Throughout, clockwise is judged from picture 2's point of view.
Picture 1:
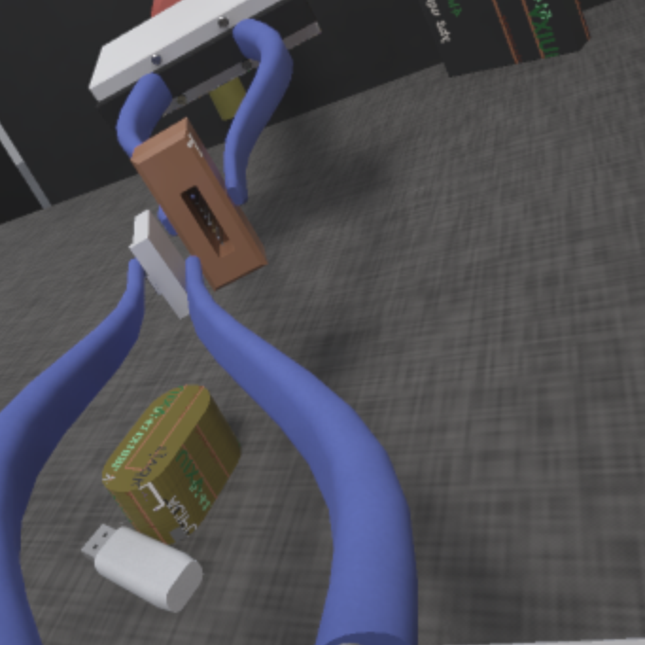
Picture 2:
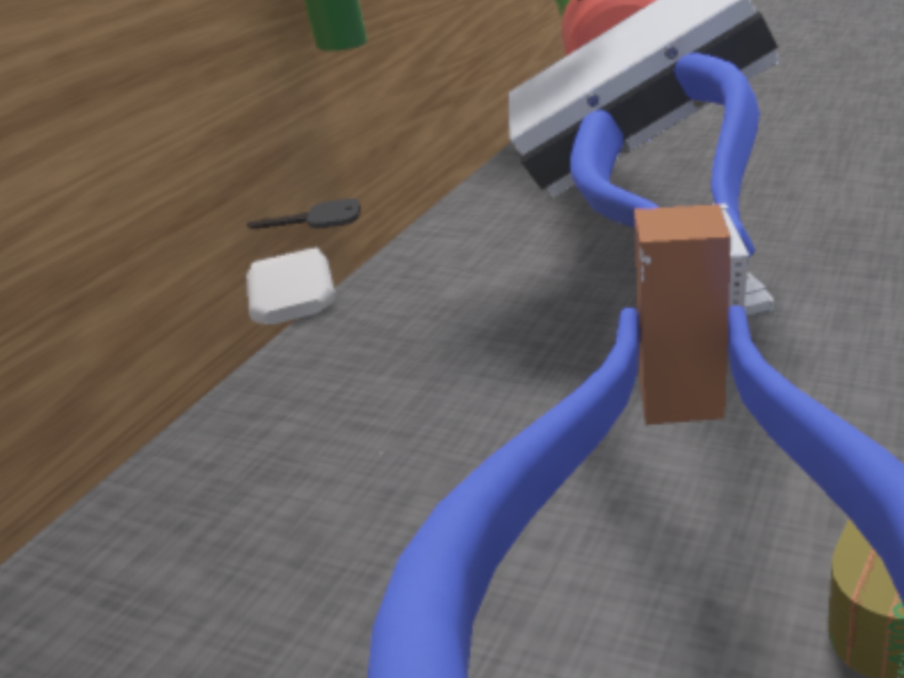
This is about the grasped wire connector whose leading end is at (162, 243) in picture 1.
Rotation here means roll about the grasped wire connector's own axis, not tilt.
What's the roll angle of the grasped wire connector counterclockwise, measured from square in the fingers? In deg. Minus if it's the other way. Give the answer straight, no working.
-30
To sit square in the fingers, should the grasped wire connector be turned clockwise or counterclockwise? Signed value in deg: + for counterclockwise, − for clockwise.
+30
